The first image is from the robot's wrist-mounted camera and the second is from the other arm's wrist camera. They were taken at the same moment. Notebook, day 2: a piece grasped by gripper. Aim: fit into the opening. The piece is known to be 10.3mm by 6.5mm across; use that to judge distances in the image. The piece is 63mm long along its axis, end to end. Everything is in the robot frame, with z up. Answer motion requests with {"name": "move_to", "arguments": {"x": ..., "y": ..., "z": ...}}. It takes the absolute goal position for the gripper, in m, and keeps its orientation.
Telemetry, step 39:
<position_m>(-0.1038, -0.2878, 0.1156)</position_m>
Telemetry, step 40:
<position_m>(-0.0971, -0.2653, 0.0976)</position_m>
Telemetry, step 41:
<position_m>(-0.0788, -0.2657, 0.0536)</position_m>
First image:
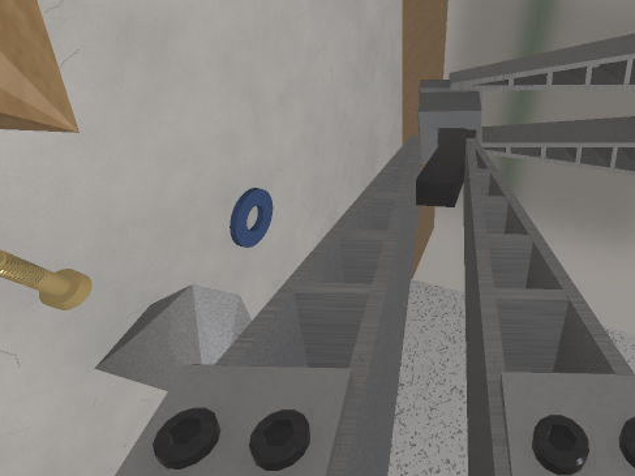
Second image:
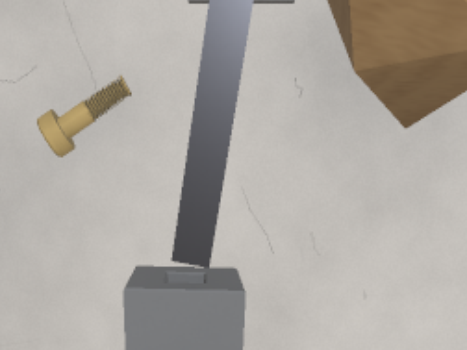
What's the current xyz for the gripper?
(-0.0788, -0.2657, 0.0536)
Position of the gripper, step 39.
(-0.1038, -0.2878, 0.1156)
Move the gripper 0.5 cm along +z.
{"name": "move_to", "arguments": {"x": -0.0788, "y": -0.2657, "z": 0.0586}}
